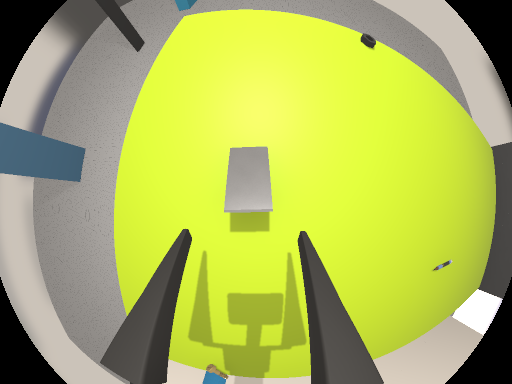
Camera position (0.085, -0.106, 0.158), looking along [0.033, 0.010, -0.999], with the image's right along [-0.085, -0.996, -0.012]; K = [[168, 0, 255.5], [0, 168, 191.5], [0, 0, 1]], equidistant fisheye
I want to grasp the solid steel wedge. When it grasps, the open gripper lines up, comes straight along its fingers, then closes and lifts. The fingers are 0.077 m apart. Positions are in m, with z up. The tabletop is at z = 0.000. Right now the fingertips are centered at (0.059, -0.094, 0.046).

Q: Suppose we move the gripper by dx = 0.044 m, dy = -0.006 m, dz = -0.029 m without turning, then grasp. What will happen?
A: It's held firmly, and lifts cleanly.
